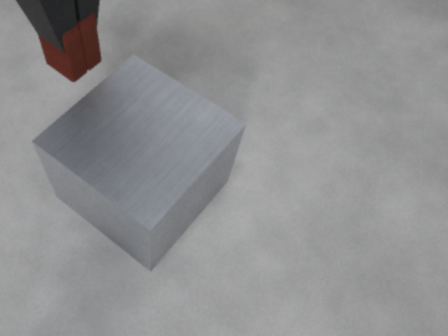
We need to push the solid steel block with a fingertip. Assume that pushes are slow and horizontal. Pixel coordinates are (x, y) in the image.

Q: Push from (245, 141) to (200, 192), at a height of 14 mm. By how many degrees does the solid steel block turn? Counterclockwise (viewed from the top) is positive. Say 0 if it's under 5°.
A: -29
